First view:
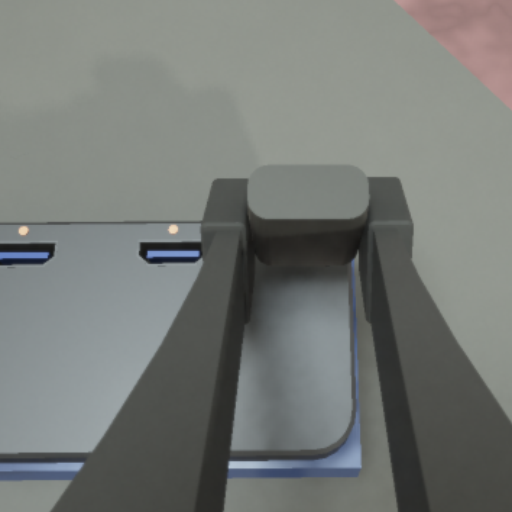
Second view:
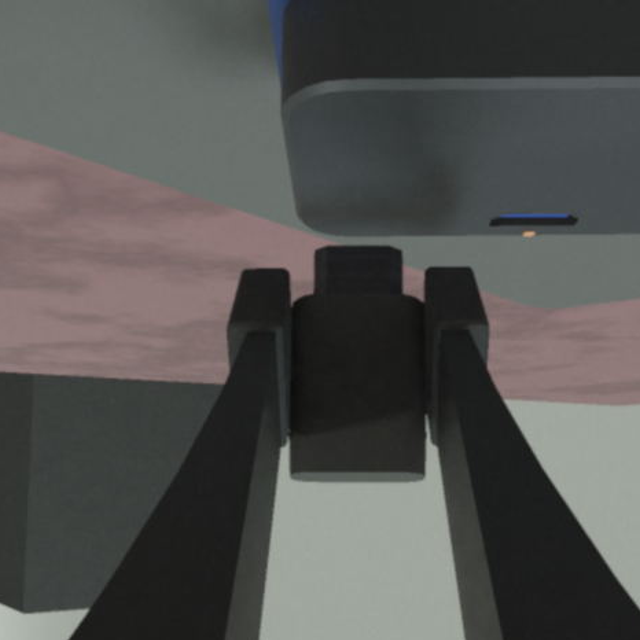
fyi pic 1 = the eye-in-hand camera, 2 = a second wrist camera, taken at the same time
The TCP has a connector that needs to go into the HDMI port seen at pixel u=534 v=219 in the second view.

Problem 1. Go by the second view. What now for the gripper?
Tilt the connector's back end 2° to the far side, pivoting on its leading end. Move the connector 28.4 mm right and 6.3 mm to the far side. Then guide it straight in.
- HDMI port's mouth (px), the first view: [172, 252]
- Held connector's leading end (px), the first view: [305, 255]
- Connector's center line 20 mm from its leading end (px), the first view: [306, 224]
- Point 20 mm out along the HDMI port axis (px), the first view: [155, 218]
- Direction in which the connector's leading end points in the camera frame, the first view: [-0.01, 0.32, 0.95]
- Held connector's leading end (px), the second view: [358, 250]
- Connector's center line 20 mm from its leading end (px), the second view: [357, 371]
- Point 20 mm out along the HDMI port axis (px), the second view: [542, 337]
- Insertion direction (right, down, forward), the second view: [-0.01, -0.96, 0.27]
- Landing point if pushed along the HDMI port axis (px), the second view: [358, 214]
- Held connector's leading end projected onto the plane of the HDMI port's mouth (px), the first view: [305, 265]
